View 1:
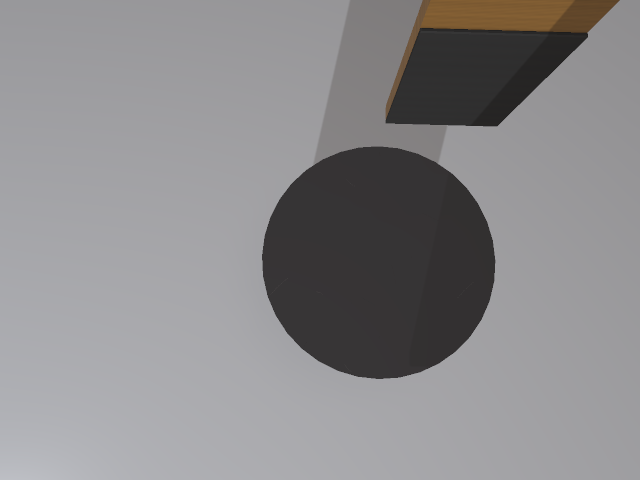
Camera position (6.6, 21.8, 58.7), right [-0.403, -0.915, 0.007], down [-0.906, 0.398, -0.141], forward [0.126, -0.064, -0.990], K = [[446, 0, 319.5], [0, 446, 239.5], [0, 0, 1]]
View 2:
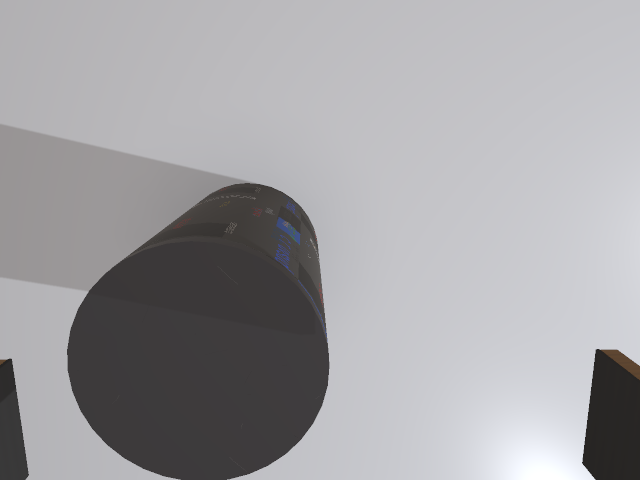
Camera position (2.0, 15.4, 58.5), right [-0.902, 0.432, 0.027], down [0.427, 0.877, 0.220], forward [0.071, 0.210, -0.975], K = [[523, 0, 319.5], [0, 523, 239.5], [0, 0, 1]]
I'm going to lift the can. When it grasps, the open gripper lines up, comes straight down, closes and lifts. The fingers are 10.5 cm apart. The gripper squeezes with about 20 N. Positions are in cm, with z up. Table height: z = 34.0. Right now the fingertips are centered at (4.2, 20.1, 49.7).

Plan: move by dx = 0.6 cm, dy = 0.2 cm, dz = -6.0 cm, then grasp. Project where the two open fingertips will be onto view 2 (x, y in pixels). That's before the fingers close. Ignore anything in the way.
(115, 320) and (467, 315)

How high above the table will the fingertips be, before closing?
9.7 cm

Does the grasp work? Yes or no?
No
